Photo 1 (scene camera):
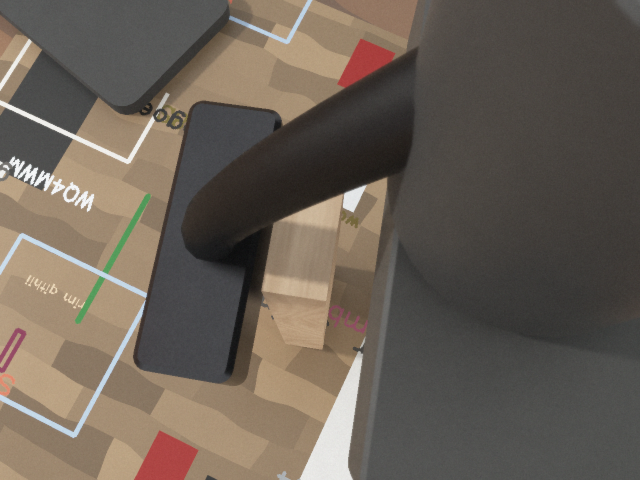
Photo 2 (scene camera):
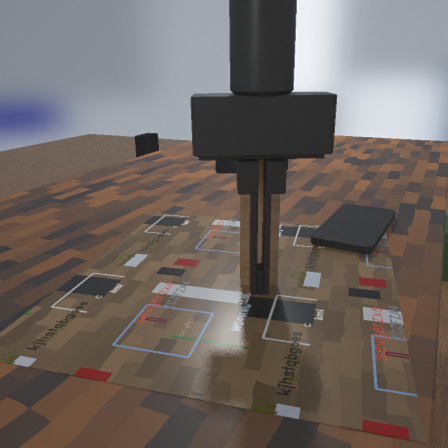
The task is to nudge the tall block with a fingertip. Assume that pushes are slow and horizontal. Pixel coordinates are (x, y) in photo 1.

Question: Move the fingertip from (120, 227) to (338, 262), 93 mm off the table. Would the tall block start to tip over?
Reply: Yes

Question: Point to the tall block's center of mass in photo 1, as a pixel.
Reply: (309, 274)
